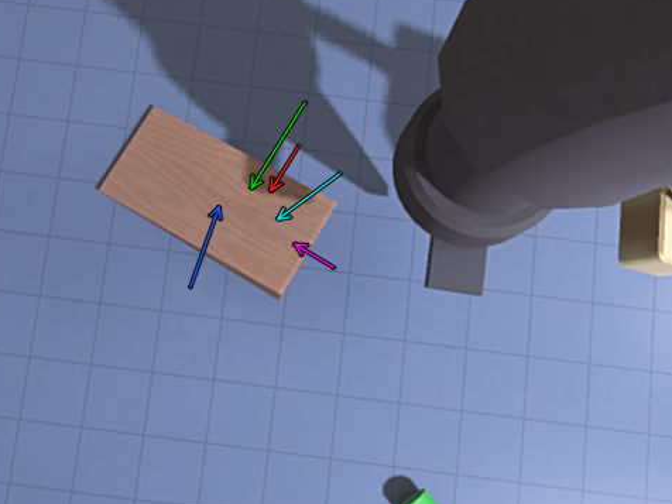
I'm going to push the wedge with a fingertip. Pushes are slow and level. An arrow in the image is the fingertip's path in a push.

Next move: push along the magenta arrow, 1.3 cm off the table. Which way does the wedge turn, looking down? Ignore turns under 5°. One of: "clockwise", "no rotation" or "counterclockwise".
no rotation
